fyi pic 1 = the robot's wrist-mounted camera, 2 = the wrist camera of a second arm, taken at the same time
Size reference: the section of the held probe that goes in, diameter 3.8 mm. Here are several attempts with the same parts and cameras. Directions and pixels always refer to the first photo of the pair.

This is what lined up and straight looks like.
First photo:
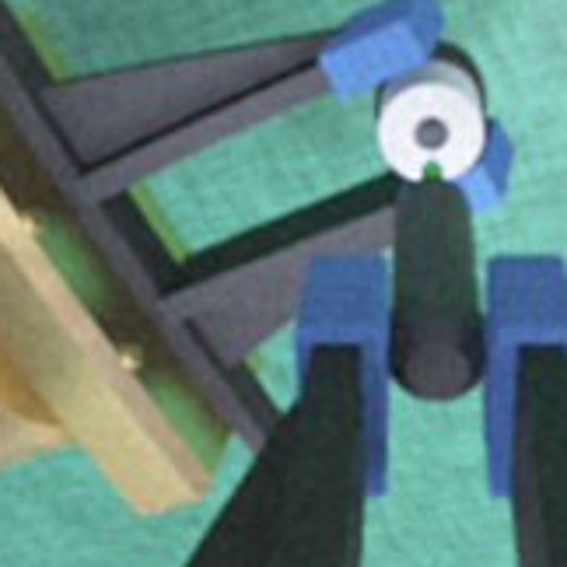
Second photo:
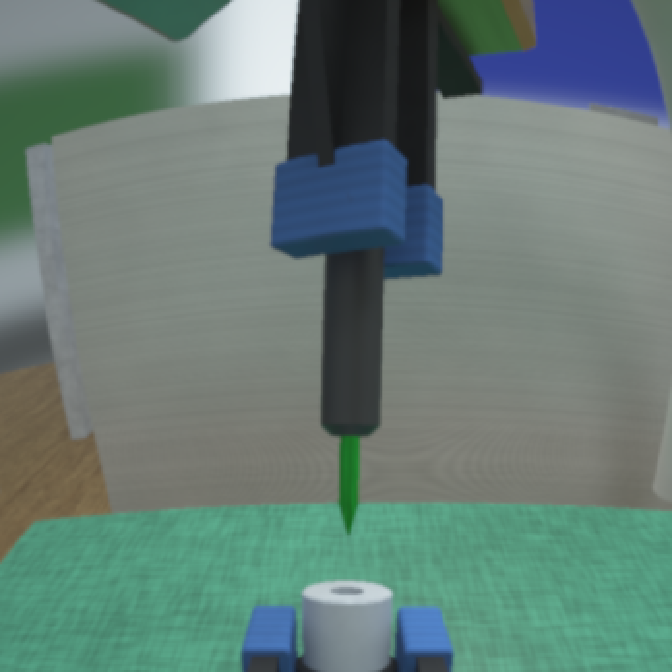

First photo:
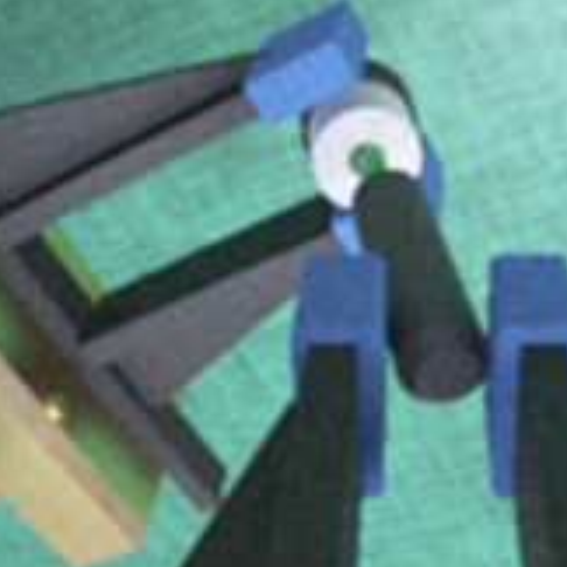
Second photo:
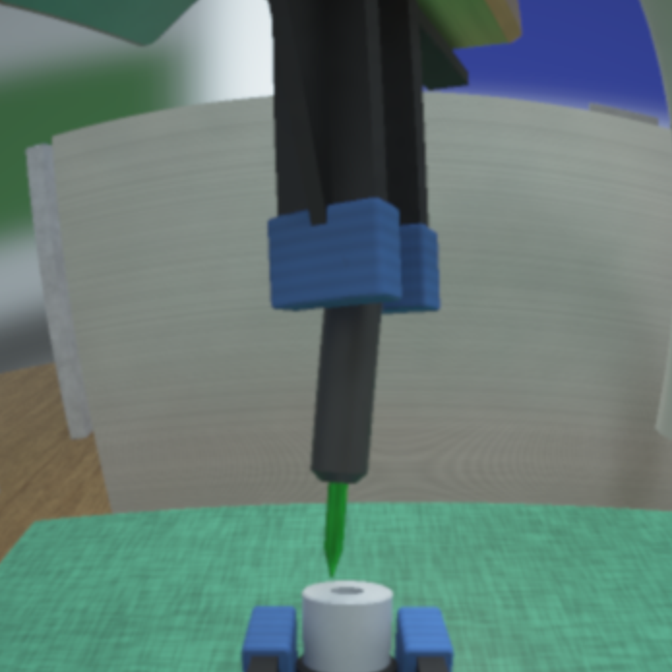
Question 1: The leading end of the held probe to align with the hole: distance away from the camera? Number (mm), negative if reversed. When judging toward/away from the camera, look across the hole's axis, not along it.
3

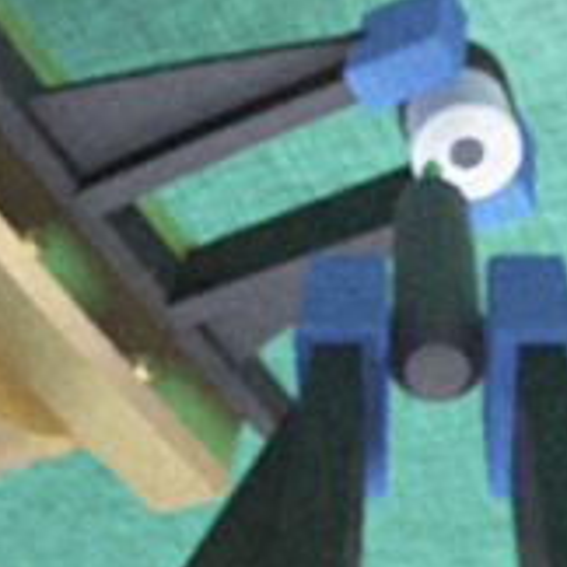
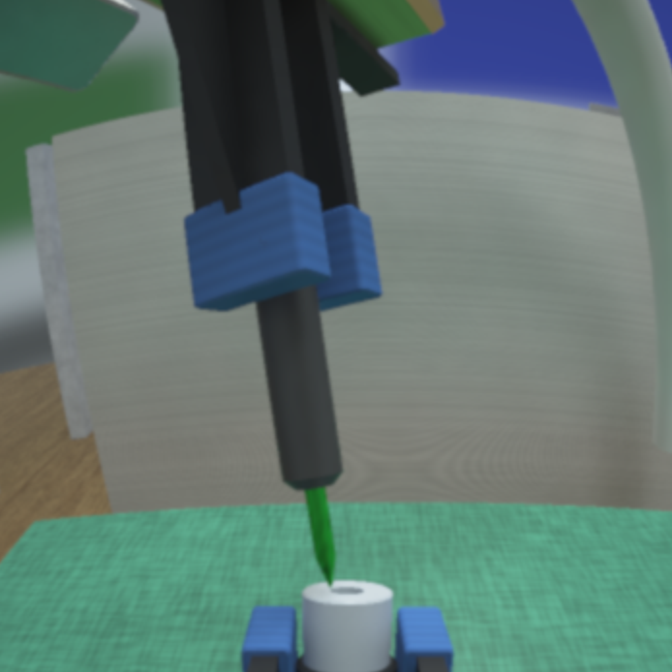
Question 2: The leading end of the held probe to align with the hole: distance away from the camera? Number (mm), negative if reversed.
2

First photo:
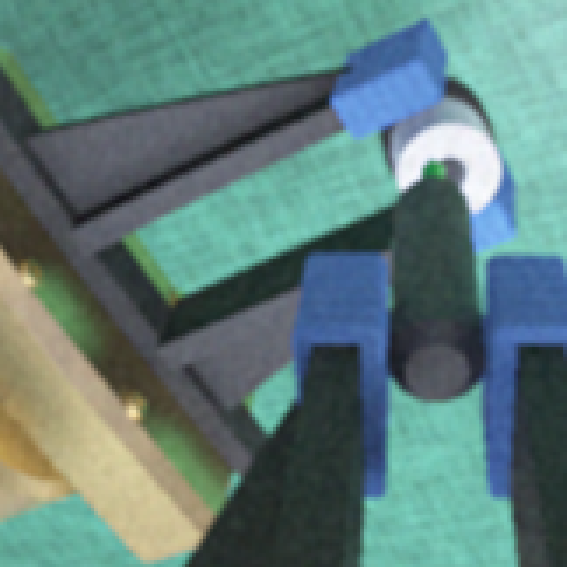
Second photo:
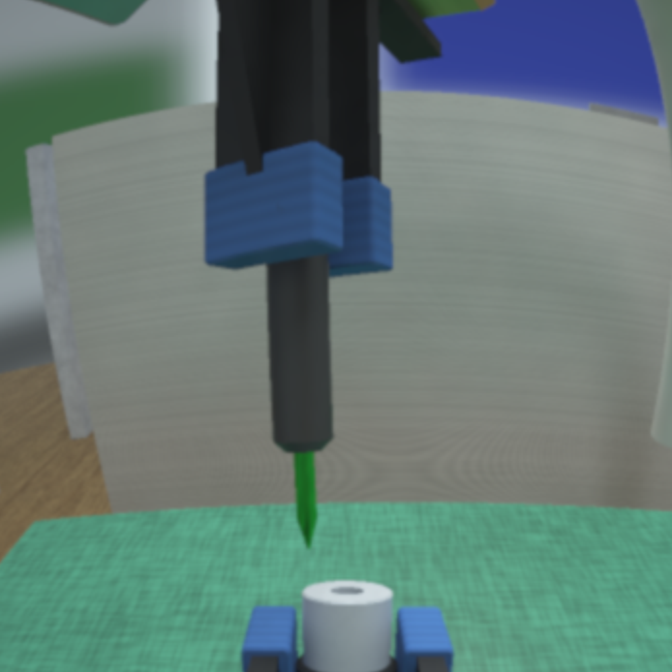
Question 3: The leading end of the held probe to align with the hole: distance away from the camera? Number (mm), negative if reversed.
7

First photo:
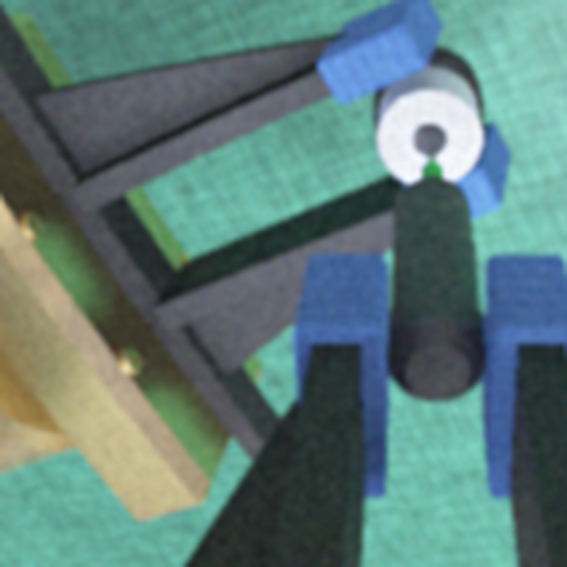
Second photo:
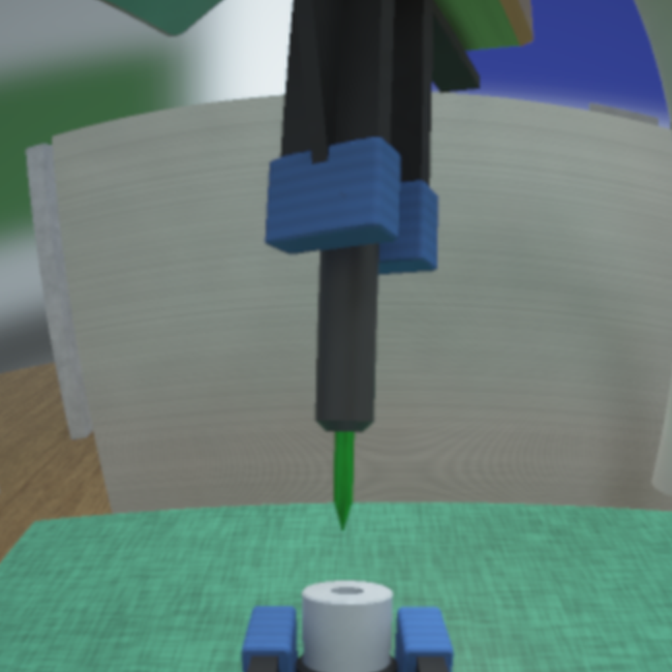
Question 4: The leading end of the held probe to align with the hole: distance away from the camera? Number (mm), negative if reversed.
1

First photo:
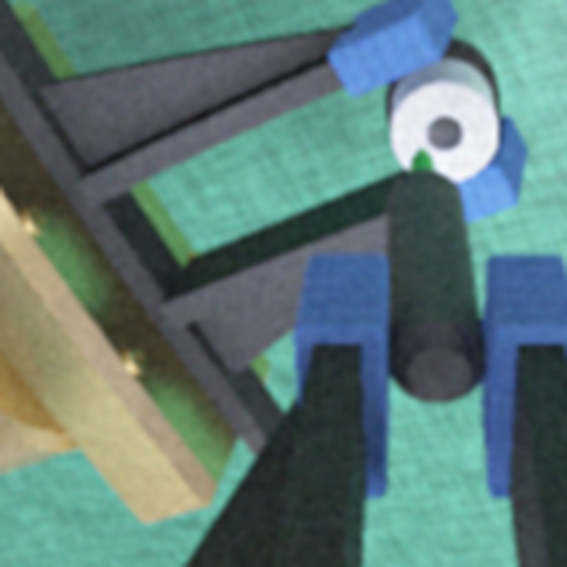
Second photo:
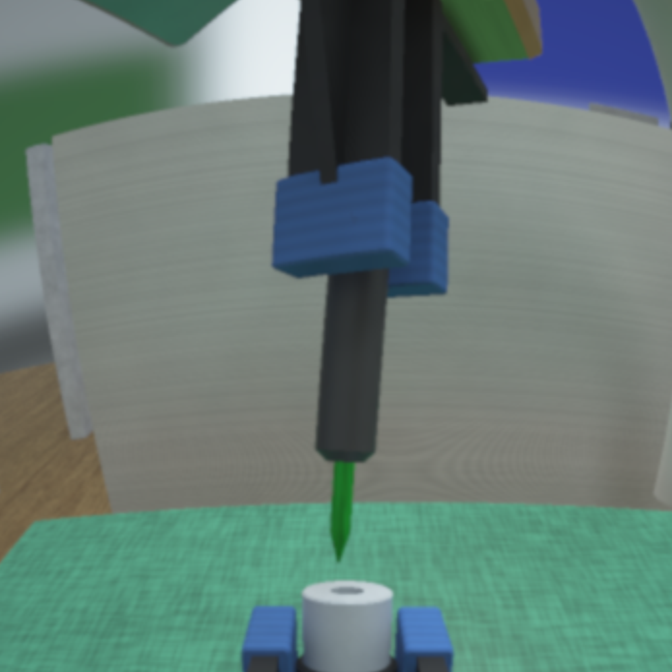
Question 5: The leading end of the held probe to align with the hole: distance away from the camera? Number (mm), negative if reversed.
0
